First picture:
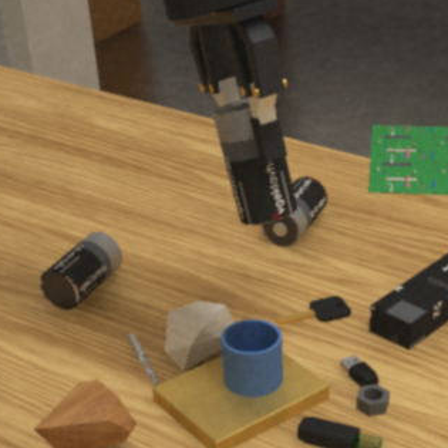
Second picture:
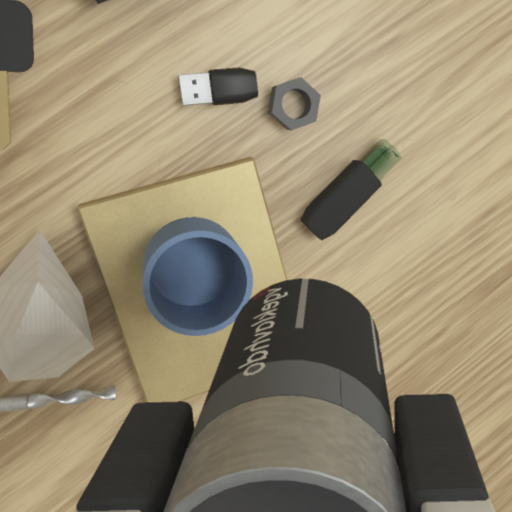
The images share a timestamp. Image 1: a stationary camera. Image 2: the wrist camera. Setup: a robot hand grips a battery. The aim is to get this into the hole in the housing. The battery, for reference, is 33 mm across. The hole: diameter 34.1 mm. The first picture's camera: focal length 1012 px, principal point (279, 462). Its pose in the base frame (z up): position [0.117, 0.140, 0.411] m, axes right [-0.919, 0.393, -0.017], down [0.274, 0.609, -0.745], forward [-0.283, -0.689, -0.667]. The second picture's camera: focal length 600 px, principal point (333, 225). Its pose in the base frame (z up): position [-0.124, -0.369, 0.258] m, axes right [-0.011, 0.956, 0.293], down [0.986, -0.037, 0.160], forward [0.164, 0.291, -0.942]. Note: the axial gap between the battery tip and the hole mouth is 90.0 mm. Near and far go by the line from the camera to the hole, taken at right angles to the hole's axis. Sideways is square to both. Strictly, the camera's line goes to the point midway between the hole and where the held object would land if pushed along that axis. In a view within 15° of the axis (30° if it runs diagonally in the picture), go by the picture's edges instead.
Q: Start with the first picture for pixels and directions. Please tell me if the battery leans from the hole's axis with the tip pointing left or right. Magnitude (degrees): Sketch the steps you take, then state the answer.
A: Tip at (269, 214)
50 mm back along its center line: (246, 125)
If it were straight, that would be at (267, 128)
The difference has a component of 20.0 px left
At about 1.88 px/mm, that's 20.0 / 1.88 = 10.6 mm
Its rear end leans asin(10.6 / 50) = 12° that way, so its tip points right
=> right, 12 deg
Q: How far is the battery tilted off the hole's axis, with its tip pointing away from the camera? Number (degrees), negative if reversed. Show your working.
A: If it were straight, the battery would be seen about 62° from end-on
It's seen about 76° from end-on
Its rear end leans 76 - 62 = 14° farther from the camera, so its tip points closer to the camera
=> -14
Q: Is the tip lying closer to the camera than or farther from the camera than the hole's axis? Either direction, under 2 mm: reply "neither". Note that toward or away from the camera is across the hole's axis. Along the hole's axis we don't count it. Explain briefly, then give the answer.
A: The first picture: tip at (269, 214), hole at (251, 336)
The second picture: tip at (304, 347), hole at (199, 284)
Let g be the gap along the axis, d the offset away from the first picture's camera, and s the offset to the right in the first picture
s ≈ 13.0 mm
In the first picture it looks 67.2 mm out along the axis: 0.82 g + 0.57 d - 0.01 s = 67.2
In the second picture it looks 17.2 mm across the axis (right is positive): -0.8 d + 0.6 s = 17.2
Solving: g = 90.3 mm, d = -11.7 mm
=> closer
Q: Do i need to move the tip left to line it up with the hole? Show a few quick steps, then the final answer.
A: Tip at (269, 214), hole at (251, 336)
Gap along the axis ≈ 90.0 mm
Pushed straight in, it lands at (272, 346)
Its miss has a component of 20.8 px right
Scale that way ≈ 1.6 px/mm
Offset = 20.8 / 1.6 = 13.0 mm
=> yes
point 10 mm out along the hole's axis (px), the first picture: (250, 323)
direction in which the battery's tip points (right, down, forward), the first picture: [0.24, 0.85, 0.47]
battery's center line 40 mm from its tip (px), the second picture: (292, 469)
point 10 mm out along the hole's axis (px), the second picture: (201, 291)
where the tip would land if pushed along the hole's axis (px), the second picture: (243, 260)
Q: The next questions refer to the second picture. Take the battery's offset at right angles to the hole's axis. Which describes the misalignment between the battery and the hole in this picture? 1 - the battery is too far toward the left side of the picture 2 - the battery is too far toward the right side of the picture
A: 2
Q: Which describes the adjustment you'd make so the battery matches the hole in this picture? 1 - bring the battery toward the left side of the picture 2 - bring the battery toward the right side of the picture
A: 1
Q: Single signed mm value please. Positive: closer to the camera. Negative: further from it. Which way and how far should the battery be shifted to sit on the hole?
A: -0.7
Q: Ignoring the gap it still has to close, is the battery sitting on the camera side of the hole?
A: Yes
